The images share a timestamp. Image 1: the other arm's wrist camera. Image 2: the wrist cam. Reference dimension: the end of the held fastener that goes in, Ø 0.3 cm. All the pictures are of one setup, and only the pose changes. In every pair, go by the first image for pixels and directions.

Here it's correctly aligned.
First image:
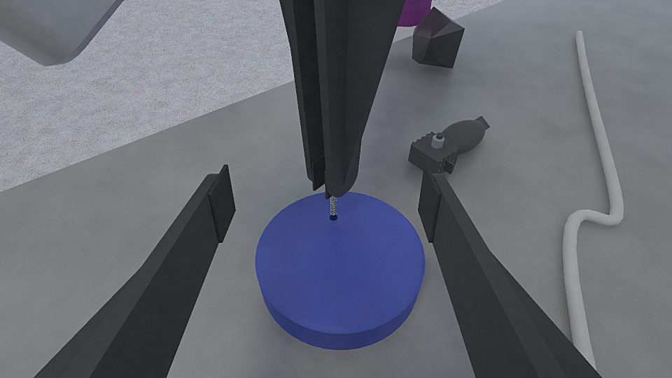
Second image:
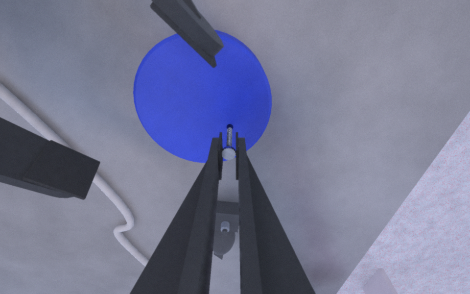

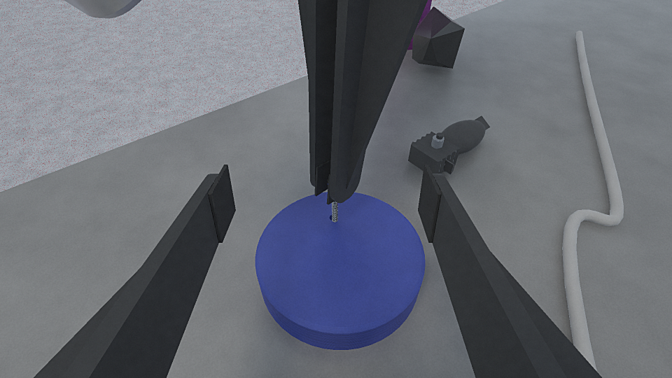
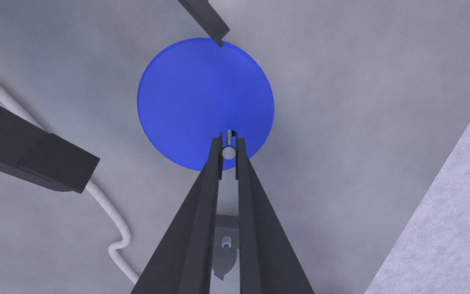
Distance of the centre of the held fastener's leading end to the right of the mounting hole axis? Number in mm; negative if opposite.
+0.7

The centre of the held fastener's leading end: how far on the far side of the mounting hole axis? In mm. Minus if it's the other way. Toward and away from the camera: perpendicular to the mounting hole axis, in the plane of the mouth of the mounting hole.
-2.4
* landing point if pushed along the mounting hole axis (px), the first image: (334, 221)

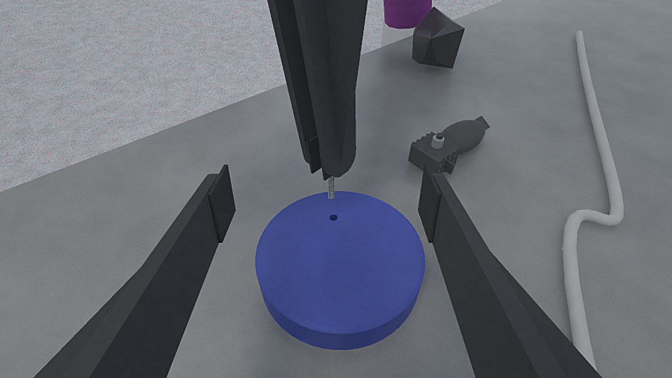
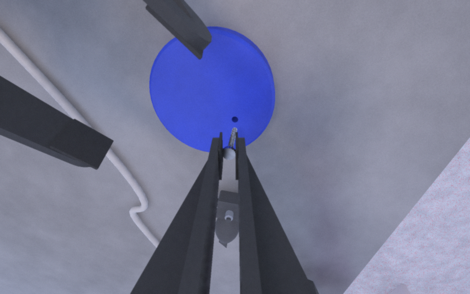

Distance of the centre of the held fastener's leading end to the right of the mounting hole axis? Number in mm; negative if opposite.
-1.1

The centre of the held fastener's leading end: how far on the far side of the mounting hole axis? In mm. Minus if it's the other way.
+1.1
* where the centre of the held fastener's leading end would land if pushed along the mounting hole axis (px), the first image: (331, 215)
